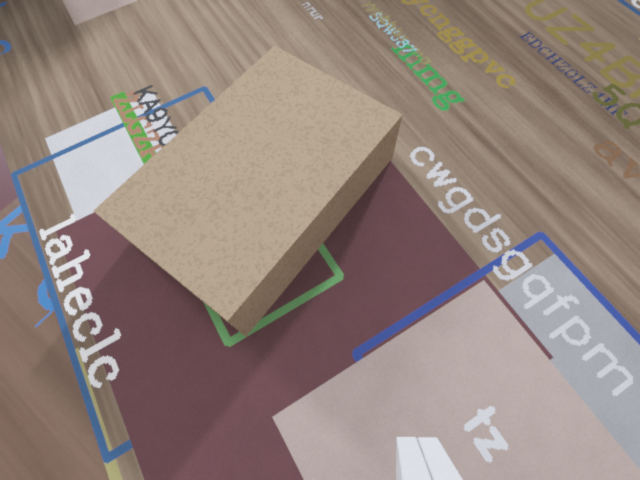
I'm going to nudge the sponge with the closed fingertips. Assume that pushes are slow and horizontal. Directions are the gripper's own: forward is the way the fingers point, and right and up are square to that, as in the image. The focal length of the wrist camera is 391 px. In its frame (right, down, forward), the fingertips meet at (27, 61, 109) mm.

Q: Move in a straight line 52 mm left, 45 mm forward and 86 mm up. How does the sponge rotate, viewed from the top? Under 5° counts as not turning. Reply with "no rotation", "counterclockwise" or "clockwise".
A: no rotation
